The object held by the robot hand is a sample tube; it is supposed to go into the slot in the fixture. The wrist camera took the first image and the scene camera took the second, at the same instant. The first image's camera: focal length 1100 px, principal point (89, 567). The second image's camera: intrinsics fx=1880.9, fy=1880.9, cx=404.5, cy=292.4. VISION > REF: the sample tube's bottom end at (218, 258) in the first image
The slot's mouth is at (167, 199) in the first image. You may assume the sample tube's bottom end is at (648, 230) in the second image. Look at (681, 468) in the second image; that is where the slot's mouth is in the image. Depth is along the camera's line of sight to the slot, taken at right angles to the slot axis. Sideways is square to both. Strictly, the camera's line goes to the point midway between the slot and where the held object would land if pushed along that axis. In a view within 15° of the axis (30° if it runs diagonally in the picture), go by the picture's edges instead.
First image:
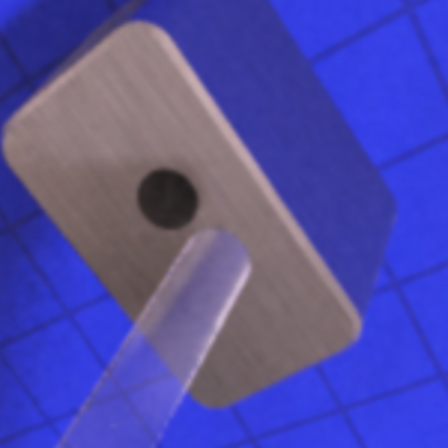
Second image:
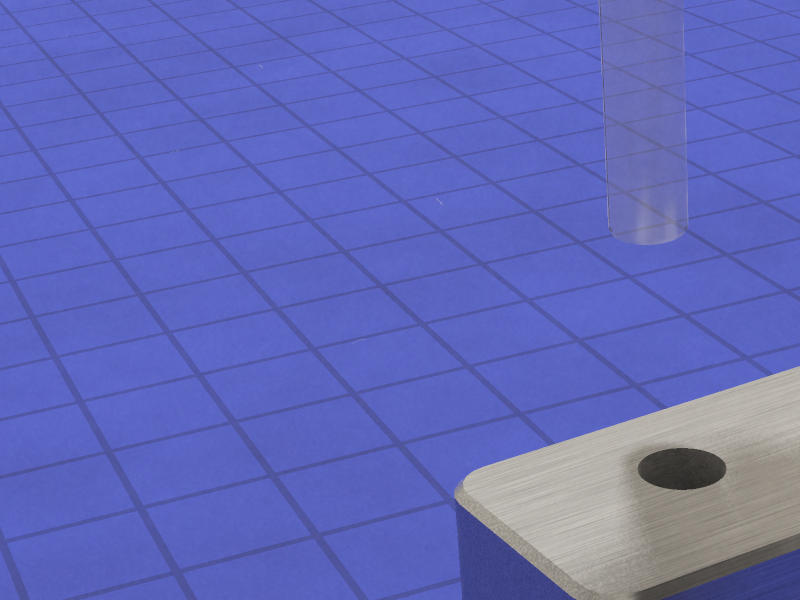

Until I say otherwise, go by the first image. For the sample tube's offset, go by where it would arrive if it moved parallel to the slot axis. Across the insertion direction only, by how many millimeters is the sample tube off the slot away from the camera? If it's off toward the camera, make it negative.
-13.5 mm

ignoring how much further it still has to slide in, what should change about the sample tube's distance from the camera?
make it farther

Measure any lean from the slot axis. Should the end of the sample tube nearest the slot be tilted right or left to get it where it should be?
left

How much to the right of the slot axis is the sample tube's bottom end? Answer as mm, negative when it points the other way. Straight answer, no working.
+14.2

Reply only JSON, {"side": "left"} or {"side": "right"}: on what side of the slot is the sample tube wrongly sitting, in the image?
{"side": "right"}

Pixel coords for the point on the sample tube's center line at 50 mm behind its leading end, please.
(126, 414)

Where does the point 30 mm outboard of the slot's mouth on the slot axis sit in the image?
(123, 269)

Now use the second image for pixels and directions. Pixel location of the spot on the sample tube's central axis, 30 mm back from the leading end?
(642, 44)

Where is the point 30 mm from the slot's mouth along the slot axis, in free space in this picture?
(678, 286)

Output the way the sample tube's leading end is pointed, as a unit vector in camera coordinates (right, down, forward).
[0.08, 0.91, 0.41]

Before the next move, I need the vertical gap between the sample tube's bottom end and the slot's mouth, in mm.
31.4 mm

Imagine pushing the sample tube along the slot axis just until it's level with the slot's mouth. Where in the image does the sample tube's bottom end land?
(653, 412)

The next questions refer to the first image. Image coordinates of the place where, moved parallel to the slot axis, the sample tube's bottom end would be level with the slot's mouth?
(257, 183)

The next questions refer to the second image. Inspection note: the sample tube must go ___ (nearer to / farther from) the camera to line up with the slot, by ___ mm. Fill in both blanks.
Nearer to, 19.1 mm

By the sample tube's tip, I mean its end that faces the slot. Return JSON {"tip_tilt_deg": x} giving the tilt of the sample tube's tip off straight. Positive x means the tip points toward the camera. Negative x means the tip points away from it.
{"tip_tilt_deg": -2}

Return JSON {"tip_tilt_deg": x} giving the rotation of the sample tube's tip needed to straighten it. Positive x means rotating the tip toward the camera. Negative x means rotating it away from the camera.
{"tip_tilt_deg": 2}
